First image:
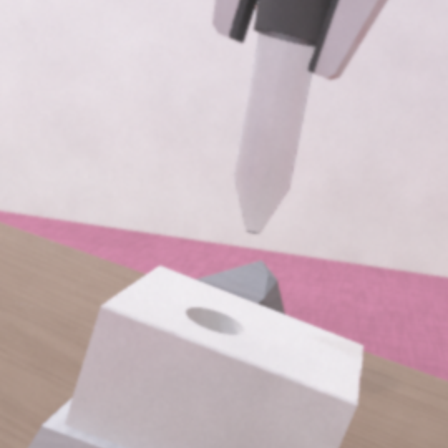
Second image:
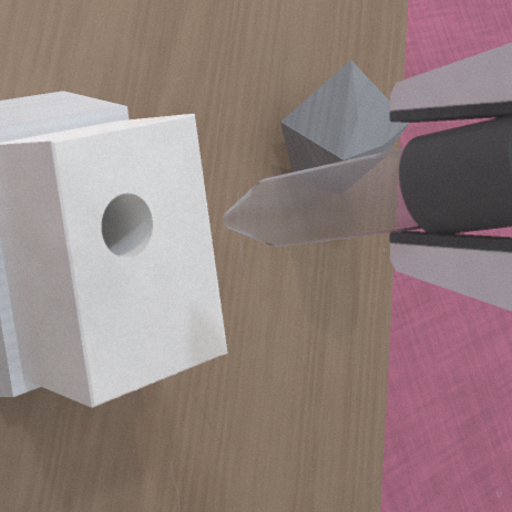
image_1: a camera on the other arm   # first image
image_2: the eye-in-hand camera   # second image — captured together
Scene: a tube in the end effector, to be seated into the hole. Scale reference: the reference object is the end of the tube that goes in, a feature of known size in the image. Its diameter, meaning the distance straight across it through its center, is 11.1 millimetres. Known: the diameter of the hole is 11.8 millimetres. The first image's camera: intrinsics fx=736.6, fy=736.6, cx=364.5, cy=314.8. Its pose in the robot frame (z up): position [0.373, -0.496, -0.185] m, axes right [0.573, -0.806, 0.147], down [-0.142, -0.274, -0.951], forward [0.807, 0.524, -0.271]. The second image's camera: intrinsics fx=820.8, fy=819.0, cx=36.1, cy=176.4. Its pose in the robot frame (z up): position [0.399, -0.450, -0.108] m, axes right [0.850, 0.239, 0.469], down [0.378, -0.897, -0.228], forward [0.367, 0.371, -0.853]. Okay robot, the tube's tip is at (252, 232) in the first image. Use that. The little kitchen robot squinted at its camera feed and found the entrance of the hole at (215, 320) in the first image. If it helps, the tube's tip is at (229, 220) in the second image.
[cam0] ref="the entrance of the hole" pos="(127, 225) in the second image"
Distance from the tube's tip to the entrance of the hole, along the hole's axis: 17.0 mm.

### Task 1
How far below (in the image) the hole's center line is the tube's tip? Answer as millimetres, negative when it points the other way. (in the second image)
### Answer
-2.2
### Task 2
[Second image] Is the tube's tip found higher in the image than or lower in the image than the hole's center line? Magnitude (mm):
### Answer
Higher, 2.2 mm
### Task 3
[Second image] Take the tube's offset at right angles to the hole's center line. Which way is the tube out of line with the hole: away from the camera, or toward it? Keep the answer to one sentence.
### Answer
It is out of line away from the camera.
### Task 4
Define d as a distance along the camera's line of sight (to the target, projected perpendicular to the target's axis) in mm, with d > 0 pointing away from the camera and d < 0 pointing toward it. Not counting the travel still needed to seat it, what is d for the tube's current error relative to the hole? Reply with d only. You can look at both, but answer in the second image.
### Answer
8.3
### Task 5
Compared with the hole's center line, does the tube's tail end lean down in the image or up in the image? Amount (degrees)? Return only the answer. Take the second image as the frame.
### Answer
Up, 10°
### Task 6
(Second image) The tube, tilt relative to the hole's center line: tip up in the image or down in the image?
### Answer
Down
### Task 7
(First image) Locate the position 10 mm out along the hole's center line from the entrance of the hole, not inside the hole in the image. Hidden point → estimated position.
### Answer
(232, 273)
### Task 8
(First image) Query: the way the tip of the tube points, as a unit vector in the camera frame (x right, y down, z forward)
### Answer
[-0.22, 0.95, 0.23]
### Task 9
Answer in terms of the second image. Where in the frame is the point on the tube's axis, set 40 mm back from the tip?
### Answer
(452, 181)
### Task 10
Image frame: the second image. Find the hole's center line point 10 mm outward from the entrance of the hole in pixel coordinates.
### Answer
(163, 228)
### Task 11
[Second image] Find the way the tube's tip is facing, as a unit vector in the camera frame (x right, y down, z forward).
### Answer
[-0.52, 0.17, 0.84]
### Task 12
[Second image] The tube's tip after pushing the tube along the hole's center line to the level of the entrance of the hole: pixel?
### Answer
(163, 216)
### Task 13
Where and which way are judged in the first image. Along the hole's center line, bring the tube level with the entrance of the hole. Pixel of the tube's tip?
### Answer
(224, 309)
